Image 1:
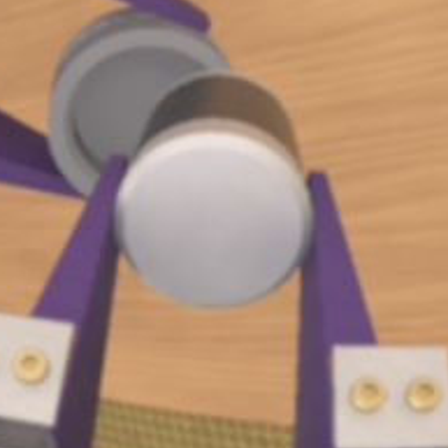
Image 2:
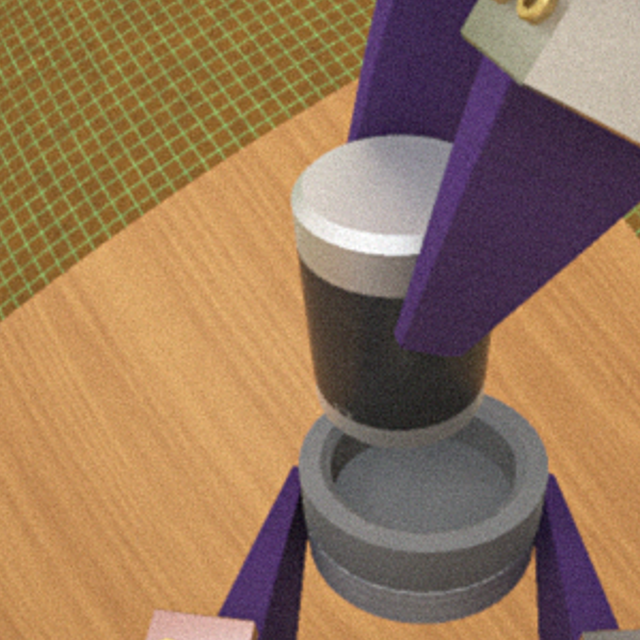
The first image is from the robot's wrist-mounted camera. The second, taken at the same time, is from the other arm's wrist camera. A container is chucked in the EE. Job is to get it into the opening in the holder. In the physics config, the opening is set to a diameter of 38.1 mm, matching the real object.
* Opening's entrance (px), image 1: (148, 126)
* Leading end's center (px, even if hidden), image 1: (220, 138)
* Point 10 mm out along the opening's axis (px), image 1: (151, 142)
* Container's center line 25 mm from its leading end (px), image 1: (217, 176)
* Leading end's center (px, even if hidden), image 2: (400, 386)
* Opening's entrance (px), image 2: (424, 455)
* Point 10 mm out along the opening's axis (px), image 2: (425, 417)
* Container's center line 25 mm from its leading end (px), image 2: (399, 299)
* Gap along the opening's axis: 4.9 mm
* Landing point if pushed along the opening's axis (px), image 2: (400, 404)
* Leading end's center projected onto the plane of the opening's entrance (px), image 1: (217, 130)
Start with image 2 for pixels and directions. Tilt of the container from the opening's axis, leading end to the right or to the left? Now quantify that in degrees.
Right, 1°
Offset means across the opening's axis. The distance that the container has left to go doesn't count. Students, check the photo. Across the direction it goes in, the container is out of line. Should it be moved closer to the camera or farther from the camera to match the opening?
Closer
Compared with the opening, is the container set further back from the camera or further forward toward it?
Further back
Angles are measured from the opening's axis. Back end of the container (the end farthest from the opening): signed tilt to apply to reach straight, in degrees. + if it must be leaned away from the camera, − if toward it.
12°
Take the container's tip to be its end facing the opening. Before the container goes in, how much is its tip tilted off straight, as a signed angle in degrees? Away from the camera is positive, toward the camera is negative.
+12°
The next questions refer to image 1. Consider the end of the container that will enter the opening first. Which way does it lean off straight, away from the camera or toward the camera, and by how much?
Away from the camera, 8°
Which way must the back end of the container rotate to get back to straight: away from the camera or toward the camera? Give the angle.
Away from the camera, 8°
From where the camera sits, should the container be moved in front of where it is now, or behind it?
in front
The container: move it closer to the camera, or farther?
Closer
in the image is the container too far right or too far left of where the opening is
too far right
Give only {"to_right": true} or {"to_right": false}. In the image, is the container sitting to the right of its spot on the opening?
{"to_right": true}
